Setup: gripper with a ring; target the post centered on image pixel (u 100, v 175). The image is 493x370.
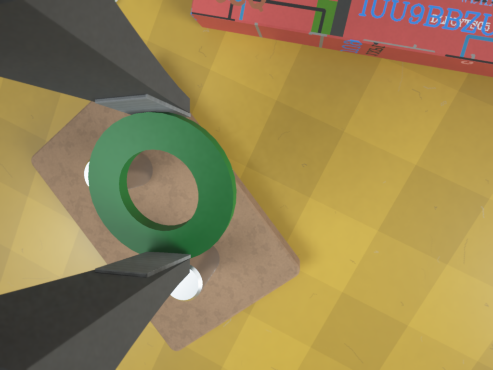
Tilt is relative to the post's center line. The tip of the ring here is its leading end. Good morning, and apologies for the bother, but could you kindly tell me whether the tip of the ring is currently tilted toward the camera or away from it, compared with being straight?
Toward

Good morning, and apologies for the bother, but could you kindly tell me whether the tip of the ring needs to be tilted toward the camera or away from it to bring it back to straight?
Away

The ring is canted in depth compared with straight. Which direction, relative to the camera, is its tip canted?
Toward the camera

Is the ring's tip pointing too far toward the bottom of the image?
No

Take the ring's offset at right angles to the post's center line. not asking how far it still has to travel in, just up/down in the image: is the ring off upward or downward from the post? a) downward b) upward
a

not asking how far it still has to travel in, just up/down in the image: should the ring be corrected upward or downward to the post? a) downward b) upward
b

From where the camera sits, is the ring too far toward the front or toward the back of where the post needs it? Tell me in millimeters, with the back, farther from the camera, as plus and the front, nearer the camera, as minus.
-26.8 mm

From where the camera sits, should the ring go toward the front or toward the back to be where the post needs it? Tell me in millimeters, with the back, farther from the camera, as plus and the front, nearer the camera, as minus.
+26.8 mm

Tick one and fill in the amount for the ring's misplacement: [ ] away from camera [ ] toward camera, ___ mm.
Toward camera, 26.8 mm
